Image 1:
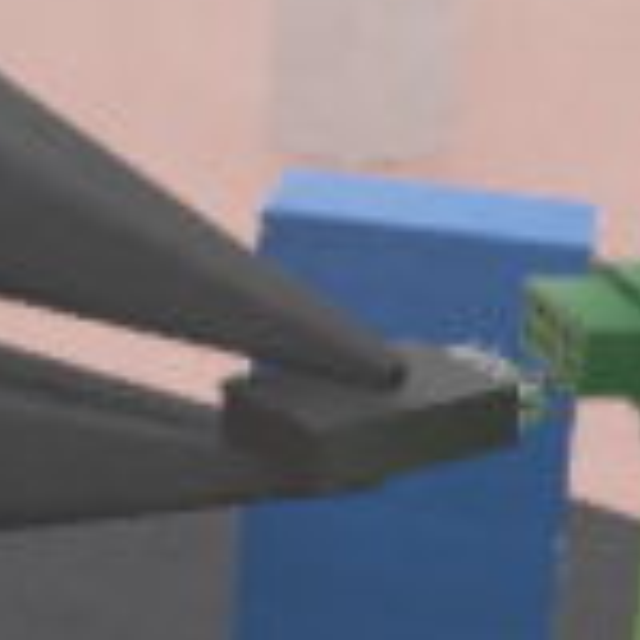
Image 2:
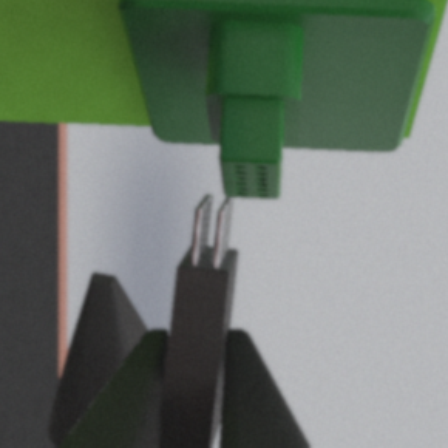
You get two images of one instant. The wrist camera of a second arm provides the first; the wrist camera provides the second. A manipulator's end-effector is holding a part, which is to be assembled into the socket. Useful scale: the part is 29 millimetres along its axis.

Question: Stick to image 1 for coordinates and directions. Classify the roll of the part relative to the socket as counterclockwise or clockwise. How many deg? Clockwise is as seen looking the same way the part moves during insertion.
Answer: counterclockwise, 1°

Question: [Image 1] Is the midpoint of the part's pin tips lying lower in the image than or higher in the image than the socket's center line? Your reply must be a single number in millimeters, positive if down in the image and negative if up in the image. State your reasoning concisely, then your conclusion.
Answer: Tip at x=519, y=378, socket at x=551, y=337
Gap along the axis ≈ 2.7 mm
Pushed straight in, it lands at x=546, y=378
Its miss has a component of 40.9 px down in the image
Scale that way ≈ 10.52 px/mm
Offset = 40.9 / 10.52 = 3.9 mm
So: +3.9

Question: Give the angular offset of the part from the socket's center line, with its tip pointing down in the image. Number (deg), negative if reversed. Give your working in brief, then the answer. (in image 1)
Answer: Tip at x=519, y=378
20 mm back along its center line: x=349, y=417
If it were straight, that would be at x=316, y=378
The difference has a component of 38.0 px down in the image
At about 10.92 px/mm, that's 38.0 / 10.92 = 3.5 mm
Its rear end leans asin(3.5 / 20) = 10° that way, so its tip points up in the image
So: -10

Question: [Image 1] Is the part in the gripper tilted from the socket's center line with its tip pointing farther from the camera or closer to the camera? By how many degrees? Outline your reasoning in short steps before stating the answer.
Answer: If it were straight, the part would be seen about 71° from end-on
It's seen about 52° from end-on
Its rear end leans 71 - 52 = 19° closer to the camera, so its tip points farther from the camera
So: farther, 19°

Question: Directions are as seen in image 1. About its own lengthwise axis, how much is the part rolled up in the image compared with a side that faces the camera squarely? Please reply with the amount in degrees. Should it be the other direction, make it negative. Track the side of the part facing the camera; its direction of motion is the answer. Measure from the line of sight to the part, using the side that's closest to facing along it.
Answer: -24

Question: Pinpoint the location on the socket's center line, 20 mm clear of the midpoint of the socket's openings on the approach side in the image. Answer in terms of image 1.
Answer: x=347, y=336

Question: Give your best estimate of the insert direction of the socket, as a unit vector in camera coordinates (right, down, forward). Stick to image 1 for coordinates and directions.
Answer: [0.94, -0.03, 0.35]

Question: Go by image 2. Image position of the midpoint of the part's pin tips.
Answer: x=215, y=202

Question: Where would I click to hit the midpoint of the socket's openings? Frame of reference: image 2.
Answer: x=250, y=181

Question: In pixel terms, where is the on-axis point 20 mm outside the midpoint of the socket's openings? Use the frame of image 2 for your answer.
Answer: x=241, y=350

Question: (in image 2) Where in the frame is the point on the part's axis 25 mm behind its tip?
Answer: x=192, y=410

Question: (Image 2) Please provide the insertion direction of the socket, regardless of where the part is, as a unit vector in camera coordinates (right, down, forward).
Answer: [0.04, -0.94, 0.35]

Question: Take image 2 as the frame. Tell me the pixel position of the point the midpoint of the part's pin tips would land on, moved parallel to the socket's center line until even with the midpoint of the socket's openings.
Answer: x=216, y=180
